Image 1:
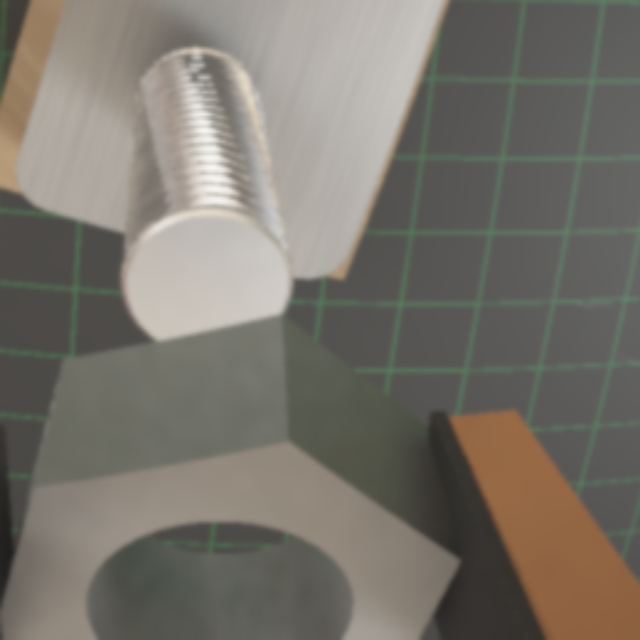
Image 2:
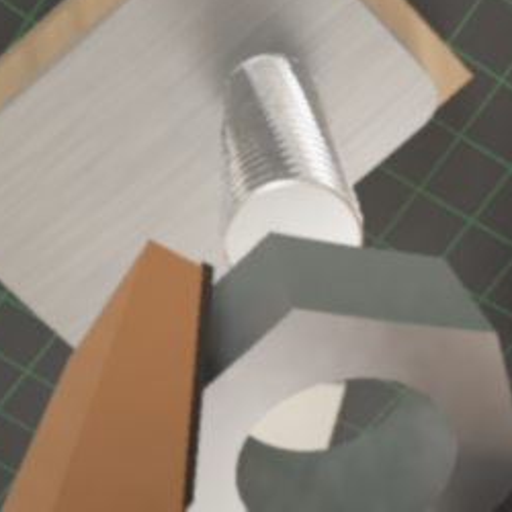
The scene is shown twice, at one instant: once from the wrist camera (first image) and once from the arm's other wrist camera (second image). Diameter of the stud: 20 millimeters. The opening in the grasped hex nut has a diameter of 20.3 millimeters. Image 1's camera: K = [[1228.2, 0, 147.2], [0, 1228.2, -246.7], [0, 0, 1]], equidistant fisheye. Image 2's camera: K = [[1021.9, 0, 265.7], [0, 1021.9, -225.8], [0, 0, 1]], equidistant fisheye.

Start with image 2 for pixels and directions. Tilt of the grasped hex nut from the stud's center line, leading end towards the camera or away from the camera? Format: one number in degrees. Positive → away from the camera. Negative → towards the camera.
+1

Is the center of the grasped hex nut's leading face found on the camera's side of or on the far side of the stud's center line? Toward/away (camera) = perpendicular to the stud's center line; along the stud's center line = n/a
Camera's side

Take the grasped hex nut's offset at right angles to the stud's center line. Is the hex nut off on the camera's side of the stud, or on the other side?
the camera's side

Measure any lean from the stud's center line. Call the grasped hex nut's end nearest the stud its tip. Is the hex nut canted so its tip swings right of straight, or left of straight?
Left

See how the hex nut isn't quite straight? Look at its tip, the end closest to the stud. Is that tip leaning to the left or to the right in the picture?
Left
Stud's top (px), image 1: (207, 286)
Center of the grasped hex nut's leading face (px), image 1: (223, 475)
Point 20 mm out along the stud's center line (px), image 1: (213, 379)
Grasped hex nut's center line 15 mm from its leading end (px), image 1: (220, 594)
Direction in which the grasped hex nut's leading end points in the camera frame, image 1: [0.07, -0.13, 0.99]
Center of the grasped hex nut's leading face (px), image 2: (316, 375)
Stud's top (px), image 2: (293, 243)
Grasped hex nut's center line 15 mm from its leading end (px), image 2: (343, 455)
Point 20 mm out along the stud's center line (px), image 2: (304, 316)
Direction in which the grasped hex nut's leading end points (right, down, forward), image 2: [-0.12, 0.03, 0.99]
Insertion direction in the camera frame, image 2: [-0.04, -0.01, 1.00]
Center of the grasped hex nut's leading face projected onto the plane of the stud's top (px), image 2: (294, 236)
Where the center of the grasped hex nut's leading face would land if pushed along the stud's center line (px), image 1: (211, 294)
